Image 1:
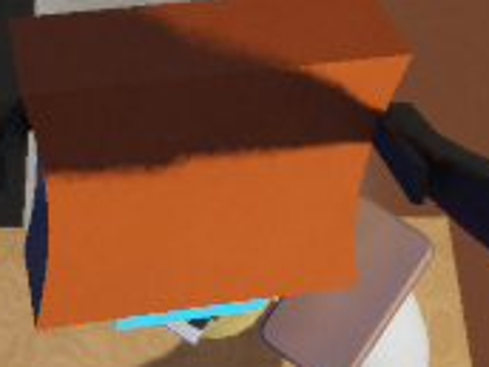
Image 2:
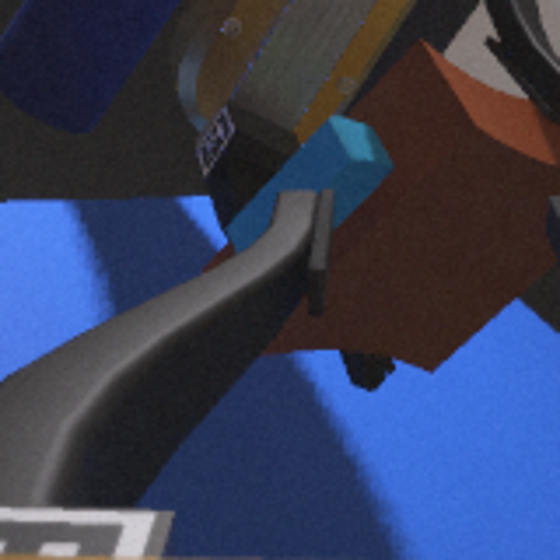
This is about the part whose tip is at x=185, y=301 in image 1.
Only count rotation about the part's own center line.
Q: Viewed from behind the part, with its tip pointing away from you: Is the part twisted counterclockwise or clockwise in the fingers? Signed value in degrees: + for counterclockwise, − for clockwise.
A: 12

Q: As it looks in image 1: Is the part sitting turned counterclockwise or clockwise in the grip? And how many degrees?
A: counterclockwise, 12 deg

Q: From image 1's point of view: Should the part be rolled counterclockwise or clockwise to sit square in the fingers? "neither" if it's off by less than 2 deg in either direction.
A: clockwise

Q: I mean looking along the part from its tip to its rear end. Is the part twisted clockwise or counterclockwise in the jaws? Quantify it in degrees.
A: clockwise, 12 deg
